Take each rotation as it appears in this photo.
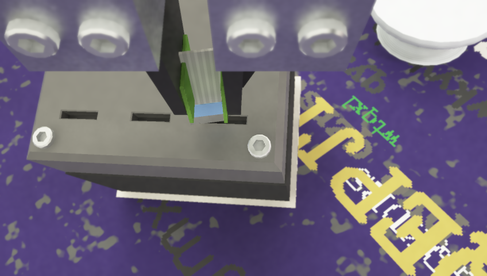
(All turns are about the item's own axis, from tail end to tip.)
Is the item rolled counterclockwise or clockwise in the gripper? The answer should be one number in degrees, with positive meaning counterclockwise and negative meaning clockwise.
8
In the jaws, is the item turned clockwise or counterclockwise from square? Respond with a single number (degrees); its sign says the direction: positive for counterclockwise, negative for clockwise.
8
